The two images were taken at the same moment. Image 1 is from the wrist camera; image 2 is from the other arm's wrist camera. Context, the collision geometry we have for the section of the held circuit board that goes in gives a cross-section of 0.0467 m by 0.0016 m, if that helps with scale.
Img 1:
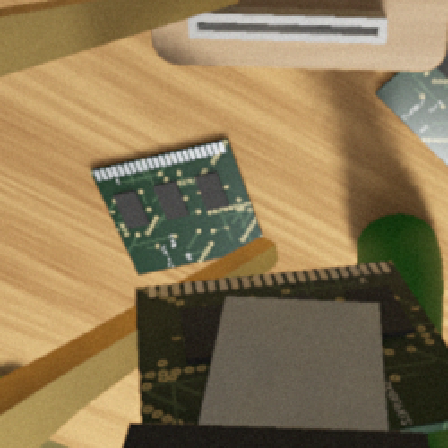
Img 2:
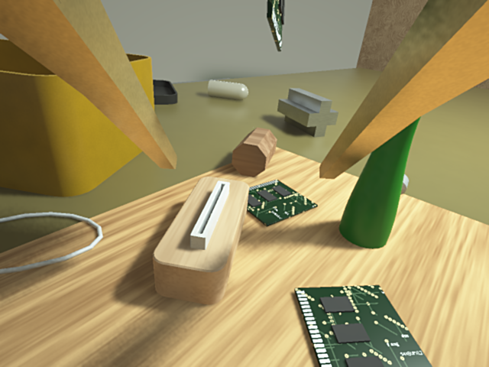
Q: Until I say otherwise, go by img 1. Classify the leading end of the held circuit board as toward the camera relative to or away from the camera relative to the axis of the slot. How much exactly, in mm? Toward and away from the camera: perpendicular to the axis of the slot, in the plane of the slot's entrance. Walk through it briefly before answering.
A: Img 1: leading end at x=269, y=276, slot at x=288, y=28
Img 2: leading end at x=275, y=38, slot at x=212, y=204
Let g be the gap along the axis, d the offset away from img 1's camera, and s the offset to the right in img 1
s ≈ 4.5 mm
In img 1 it looks 44.5 mm out along the axis: 0.32 g + 0.95 d - 0.03 s = 44.5
In img 2 it looks 63.8 mm out along the axis: 0.84 g - 0.2 d + 0.5 s = 63.8
Solving: g = 78.2 mm, d = 20.6 mm
=> away, 20.6 mm

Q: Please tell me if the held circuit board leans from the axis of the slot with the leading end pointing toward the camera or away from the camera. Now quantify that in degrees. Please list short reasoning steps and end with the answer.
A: Leading end at x=269, y=276
10 mm back along its center line: x=280, y=306
If it were straight, that would be at x=264, y=312
The difference has a component of 6.6 px toward the camera
At about 4.66 px/mm, that's 6.6 / 4.66 = 1.4 mm
Its tail end leans asin(1.4 / 10) = 8° that way, so its leading end points away from the camera
=> away, 8 degrees

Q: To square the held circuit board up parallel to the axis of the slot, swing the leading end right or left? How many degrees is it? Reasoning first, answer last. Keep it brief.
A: Leading end at x=269, y=276
10 mm back along its center line: x=280, y=306
If it were straight, that would be at x=264, y=312
The difference has a component of 14.5 px right
At about 5.91 px/mm, that's 14.5 / 5.91 = 2.5 mm
Its tail end leans asin(2.5 / 10) = 14° that way, so its leading end points left
=> right, 14 degrees

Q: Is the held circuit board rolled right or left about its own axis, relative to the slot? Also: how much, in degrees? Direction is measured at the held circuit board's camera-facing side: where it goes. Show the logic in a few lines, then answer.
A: Across its leading end, its midline runs from x=137, y=290 to x=388, y=264
Matched to the slot, that would run from x=138, y=295 to x=388, y=260
So it's rolled about 2° right
=> right, 2 degrees
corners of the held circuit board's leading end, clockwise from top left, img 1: x=137, y=286, x=388, y=260, x=388, y=268, x=137, y=294
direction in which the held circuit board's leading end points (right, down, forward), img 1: [-0.30, -0.35, 0.89]
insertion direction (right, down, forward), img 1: [-0.03, -0.45, 0.89]
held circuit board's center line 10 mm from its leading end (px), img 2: x=276, y=9
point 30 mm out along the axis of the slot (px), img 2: x=215, y=149
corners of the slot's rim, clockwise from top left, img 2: x=221, y=183, x=224, y=183, x=202, y=233, x=197, y=232
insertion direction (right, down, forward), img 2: [-0.09, 0.88, 0.48]
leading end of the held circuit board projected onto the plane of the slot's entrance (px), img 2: x=254, y=210
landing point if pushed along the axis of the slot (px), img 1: x=293, y=102

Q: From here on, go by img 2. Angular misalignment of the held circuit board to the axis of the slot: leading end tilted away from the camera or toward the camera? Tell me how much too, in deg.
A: toward, 16 degrees

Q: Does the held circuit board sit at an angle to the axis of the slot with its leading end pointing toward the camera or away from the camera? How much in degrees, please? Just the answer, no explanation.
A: toward, 16 degrees

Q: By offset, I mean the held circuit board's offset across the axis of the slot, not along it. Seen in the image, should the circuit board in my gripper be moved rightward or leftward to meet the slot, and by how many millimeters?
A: Leftward, 21.2 mm

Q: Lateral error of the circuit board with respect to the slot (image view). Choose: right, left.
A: Right

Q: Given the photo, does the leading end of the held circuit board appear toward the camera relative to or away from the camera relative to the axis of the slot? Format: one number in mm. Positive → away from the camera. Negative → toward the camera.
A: -1.8
